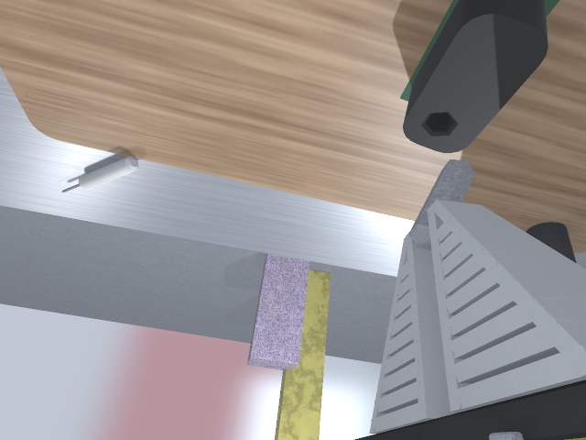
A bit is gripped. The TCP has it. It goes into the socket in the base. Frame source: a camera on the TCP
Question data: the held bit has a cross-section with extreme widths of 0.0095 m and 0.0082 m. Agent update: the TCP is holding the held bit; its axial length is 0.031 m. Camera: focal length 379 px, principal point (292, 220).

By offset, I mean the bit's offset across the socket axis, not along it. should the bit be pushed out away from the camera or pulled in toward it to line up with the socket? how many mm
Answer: pushed out away from the camera, 5.6 mm
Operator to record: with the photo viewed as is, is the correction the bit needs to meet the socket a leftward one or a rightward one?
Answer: Leftward
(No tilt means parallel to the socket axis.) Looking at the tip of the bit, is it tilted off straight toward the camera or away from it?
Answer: Away
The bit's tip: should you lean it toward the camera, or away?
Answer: toward
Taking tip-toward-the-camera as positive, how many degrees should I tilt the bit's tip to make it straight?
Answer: 11 degrees
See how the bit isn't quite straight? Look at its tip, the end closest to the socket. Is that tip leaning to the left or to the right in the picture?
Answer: Right
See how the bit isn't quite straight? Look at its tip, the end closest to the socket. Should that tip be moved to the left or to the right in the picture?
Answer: Left
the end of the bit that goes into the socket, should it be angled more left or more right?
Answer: left
